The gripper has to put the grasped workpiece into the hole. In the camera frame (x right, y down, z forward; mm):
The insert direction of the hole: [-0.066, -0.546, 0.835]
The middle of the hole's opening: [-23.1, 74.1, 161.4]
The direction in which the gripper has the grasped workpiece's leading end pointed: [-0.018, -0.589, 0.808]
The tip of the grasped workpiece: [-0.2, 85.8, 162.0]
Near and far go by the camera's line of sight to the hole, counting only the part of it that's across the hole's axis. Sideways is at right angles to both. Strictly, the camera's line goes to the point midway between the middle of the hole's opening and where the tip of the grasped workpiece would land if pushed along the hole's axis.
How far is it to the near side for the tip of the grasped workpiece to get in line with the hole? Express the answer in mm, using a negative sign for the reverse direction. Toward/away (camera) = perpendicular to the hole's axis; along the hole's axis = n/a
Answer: 9
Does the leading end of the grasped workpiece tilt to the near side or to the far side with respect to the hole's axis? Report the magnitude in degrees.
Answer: 3.0 degrees to the near side
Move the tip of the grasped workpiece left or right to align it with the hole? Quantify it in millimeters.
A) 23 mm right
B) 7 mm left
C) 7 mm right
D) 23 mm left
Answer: D
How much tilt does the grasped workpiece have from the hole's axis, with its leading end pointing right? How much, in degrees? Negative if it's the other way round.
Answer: 2.6
